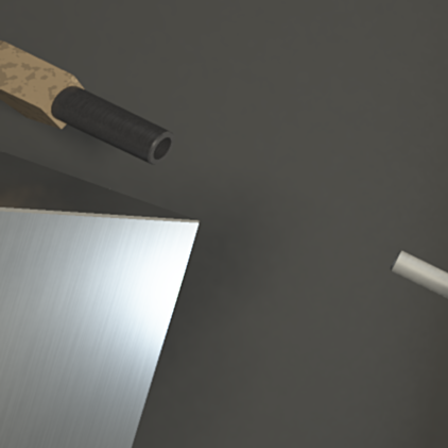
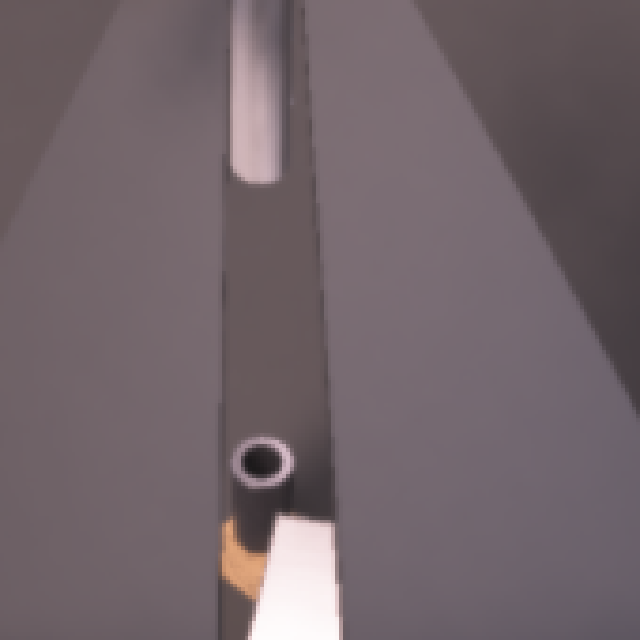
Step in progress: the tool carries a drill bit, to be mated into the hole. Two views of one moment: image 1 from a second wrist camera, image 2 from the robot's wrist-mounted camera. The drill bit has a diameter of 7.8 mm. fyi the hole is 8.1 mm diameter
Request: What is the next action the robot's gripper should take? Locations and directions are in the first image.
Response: It's lined up and straight, so guide it straight in.
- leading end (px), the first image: x=394, y=259
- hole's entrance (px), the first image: x=162, y=148
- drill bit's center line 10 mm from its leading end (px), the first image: x=420, y=272
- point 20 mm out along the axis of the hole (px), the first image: x=223, y=177
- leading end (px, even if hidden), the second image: x=260, y=167
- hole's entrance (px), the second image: x=261, y=461
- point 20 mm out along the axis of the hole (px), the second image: x=261, y=405
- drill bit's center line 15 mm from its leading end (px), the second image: x=261, y=86
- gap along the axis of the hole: 81 mm
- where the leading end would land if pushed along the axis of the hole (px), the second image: x=262, y=461
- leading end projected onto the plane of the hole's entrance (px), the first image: x=162, y=148
